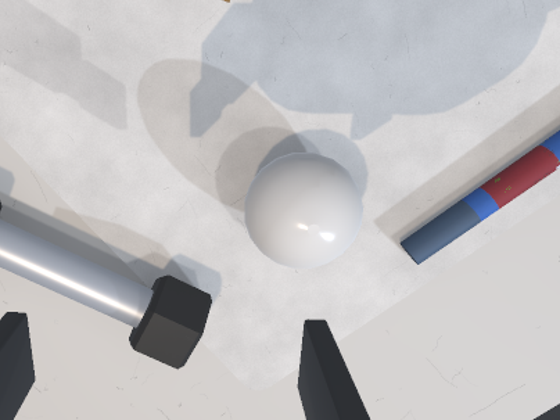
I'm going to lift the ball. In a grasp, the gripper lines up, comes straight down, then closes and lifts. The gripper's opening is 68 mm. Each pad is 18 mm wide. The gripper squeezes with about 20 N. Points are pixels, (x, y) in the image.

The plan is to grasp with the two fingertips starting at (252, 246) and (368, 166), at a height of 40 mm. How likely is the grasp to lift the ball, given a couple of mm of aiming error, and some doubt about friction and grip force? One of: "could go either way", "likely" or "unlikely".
could go either way
